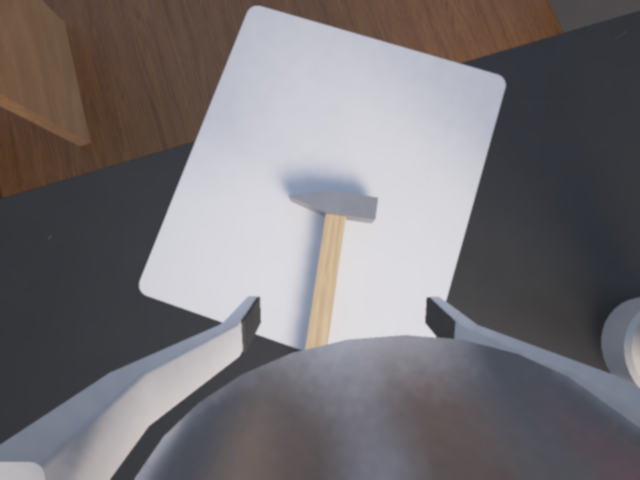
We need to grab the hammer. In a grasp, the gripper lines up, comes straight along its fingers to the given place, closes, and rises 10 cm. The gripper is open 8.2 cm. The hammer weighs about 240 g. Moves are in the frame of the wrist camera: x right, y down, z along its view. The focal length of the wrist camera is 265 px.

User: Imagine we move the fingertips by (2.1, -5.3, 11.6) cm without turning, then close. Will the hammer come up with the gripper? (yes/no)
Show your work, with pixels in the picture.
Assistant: Open fingertips: (311, 220) and (398, 220)
Their height above the table: 0.5 cm
Way in: clear.
The fingers overlap it by 1.5 cm from their tips.
Width at the pads: 4.6 cm
Once gripped, the pads press on it about 10° from head-on.
Weight: about 240 g
Center of mass: (337, 220)
The pads can hold that.
Answer: yes

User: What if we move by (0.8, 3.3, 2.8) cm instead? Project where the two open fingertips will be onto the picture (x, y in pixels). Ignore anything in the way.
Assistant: (284, 352) and (420, 353)

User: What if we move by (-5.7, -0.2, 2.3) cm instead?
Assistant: (172, 296) and (311, 296)

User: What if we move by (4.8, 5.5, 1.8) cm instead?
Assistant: (351, 396) and (496, 397)

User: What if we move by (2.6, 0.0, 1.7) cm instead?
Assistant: (313, 301) and (459, 301)

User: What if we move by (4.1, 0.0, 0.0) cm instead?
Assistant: (341, 309) and (506, 309)

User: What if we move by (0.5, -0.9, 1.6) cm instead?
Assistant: (276, 285) and (423, 285)

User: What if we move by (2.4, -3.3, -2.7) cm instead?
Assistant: (306, 245) and (513, 244)
